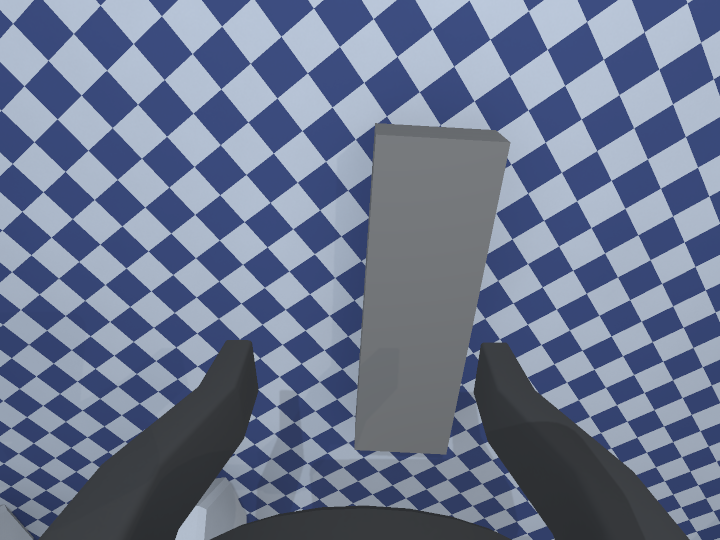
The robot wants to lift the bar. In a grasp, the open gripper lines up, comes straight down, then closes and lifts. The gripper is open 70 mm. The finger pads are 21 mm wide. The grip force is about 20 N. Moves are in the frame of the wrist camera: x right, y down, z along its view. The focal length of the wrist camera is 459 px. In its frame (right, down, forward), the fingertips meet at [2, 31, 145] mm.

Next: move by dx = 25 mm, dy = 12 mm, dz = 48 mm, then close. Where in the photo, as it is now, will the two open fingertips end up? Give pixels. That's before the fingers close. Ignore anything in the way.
[340, 371] and [507, 373]

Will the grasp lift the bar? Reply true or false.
false
